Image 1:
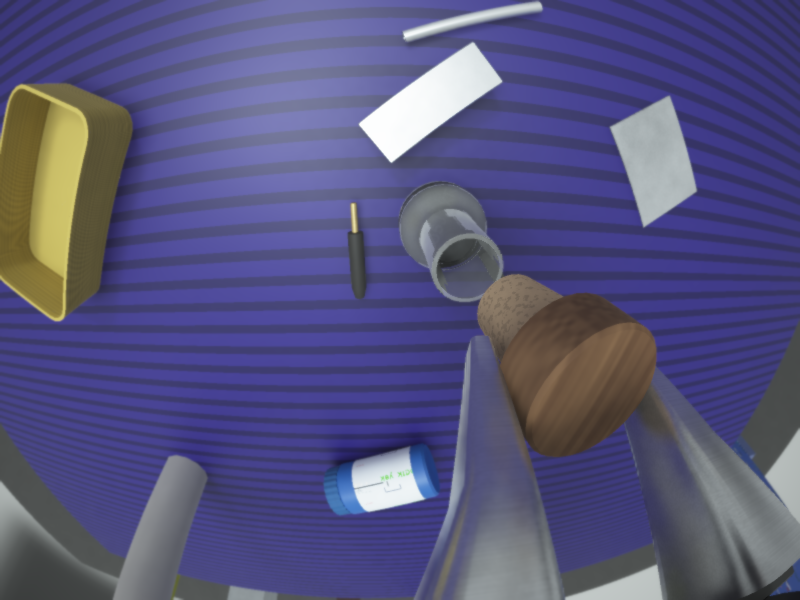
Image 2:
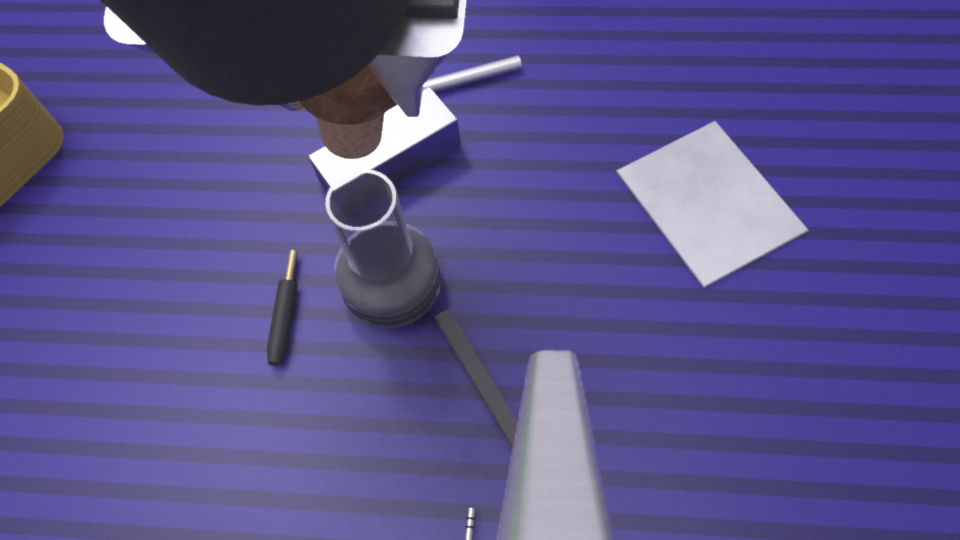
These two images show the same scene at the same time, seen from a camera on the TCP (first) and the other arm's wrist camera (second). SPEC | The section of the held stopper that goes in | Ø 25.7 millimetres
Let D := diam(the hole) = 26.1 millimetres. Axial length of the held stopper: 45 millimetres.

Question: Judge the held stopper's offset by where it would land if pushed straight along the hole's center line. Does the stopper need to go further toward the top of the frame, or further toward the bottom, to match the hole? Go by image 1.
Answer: Further toward the bottom
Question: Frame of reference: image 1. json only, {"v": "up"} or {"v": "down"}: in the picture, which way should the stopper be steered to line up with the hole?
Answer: {"v": "down"}
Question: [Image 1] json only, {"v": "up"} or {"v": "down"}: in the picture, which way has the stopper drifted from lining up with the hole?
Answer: {"v": "up"}
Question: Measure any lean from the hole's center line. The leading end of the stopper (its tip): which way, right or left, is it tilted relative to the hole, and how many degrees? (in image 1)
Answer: Left, 9°
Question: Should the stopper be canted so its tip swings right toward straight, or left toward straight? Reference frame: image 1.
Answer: Right
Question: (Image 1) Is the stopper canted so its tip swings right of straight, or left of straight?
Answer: Left
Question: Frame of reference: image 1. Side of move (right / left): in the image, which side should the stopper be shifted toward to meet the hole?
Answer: Left
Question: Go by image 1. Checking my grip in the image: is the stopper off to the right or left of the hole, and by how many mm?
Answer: Right, 4 mm
